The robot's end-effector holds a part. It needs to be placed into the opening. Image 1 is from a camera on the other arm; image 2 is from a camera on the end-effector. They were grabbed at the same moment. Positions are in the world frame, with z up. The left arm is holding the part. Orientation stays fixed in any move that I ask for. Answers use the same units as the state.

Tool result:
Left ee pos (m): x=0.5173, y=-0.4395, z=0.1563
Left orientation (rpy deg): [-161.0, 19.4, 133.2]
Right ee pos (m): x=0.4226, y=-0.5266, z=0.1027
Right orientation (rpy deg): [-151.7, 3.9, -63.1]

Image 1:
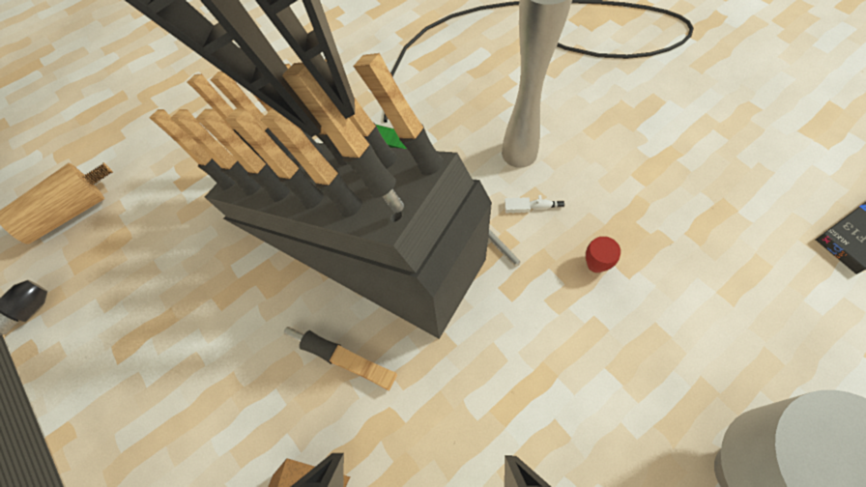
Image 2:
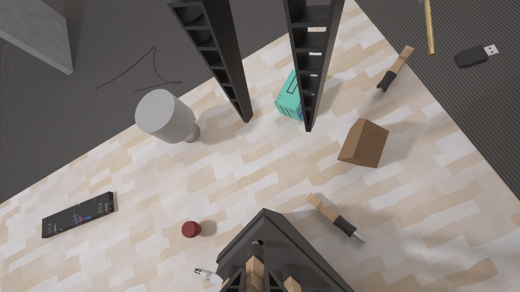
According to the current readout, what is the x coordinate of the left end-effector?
0.5173 m

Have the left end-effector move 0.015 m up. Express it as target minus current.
x=0.0000, y=0.0000, z=0.0150
